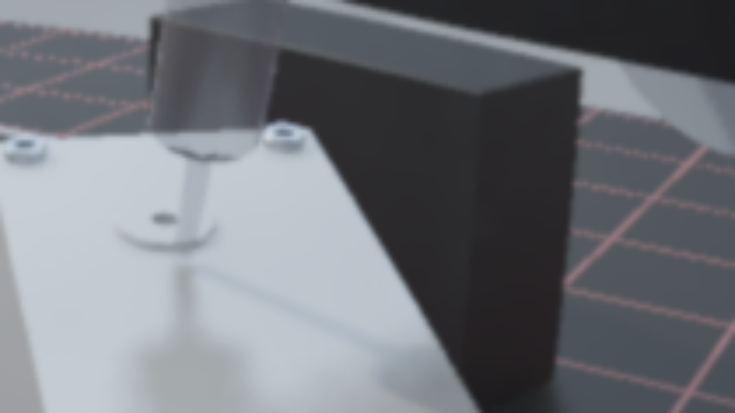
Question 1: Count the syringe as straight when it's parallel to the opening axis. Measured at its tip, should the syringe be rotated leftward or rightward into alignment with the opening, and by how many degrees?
Rightward, 5°

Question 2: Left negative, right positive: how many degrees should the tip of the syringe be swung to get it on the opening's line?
5°

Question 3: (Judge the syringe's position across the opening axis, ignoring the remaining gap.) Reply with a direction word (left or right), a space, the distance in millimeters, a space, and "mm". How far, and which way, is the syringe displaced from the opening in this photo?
right 2.7 mm

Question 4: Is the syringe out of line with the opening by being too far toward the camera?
Yes

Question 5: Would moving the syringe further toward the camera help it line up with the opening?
No

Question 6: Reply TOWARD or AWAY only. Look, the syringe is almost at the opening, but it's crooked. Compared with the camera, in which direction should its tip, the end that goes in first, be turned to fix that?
TOWARD

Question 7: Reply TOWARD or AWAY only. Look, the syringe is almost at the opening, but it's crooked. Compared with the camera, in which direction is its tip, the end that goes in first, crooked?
AWAY

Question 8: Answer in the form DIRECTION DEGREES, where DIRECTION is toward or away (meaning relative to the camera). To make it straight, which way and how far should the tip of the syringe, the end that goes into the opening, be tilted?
toward 12
